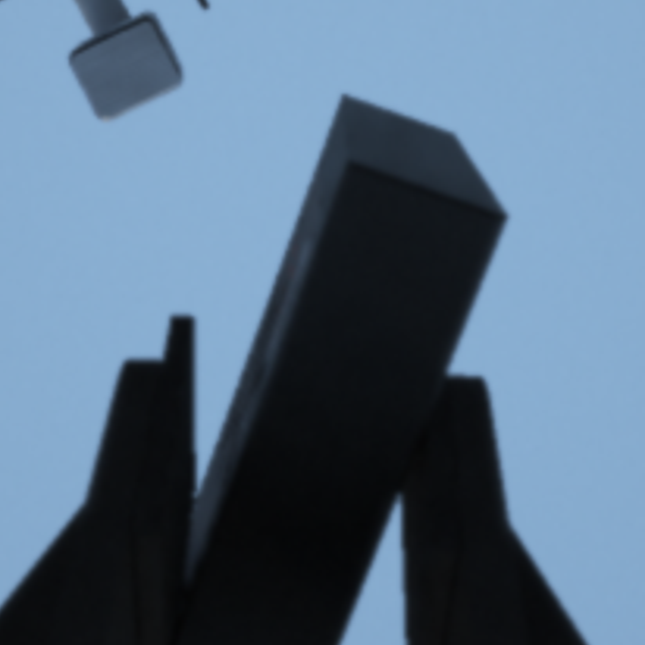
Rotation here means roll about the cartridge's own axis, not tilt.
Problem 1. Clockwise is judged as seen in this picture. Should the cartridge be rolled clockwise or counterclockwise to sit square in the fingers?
counterclockwise
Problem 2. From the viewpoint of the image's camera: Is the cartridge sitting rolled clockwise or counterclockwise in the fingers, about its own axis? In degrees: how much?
clockwise, 16.6°
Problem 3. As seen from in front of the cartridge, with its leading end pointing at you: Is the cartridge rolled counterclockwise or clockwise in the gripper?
counterclockwise
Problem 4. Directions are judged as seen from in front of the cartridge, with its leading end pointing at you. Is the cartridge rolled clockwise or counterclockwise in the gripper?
counterclockwise
